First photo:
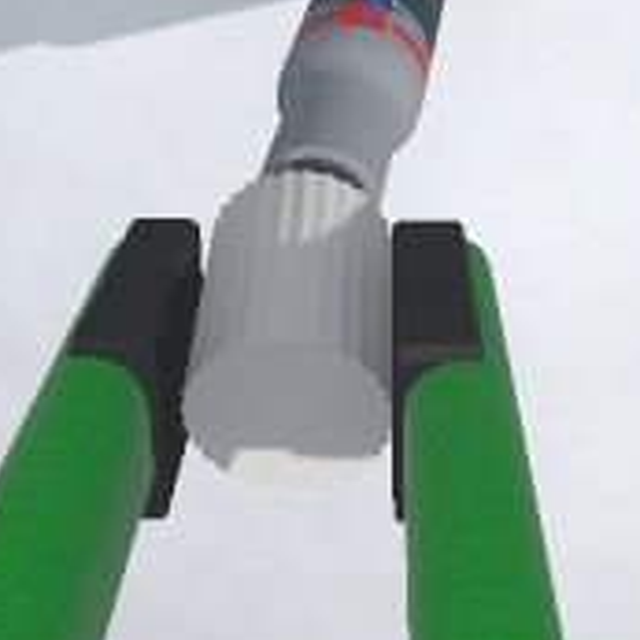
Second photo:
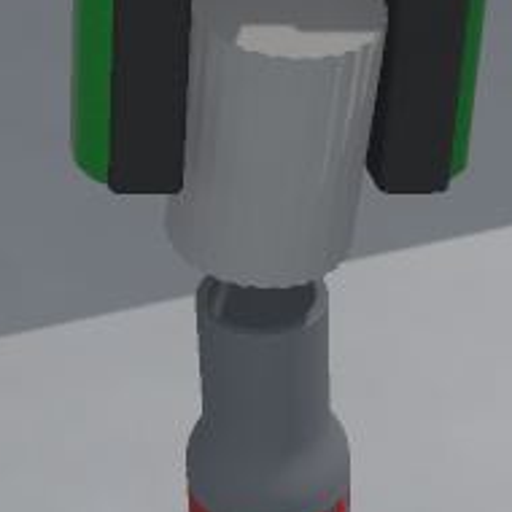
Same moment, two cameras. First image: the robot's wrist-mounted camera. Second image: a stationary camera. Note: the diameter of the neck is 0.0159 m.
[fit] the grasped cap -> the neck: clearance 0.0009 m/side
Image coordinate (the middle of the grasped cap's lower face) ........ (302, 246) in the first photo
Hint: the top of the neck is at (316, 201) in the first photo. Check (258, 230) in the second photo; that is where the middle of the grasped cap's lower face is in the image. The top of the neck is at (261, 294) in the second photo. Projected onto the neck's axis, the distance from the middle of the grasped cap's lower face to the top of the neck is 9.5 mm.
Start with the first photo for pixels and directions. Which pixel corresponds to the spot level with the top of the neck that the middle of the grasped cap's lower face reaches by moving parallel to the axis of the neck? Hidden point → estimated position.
(315, 202)
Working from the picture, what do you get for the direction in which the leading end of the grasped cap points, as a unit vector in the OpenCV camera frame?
[0.00, -0.49, 0.87]
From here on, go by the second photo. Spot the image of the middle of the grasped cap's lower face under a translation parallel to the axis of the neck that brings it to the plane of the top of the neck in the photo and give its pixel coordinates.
(261, 294)
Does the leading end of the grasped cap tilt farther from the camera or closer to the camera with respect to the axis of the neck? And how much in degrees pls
1° closer
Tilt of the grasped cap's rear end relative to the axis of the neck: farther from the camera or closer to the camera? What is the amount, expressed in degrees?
1° farther
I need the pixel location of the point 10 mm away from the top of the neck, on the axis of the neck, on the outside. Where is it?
(259, 226)
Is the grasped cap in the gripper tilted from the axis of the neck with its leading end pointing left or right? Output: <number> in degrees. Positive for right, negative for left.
-7
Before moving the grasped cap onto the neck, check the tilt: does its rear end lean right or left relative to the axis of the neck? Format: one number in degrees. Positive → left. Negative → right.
-7
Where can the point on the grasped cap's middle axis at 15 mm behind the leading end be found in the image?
(272, 120)
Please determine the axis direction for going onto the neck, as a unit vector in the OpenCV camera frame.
[0.04, 0.69, 0.72]
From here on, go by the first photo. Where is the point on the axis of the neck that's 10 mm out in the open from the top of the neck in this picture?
(302, 247)
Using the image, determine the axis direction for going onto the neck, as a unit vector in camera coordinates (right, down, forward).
[0.13, -0.48, 0.87]
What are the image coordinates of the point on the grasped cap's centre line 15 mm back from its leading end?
(295, 325)
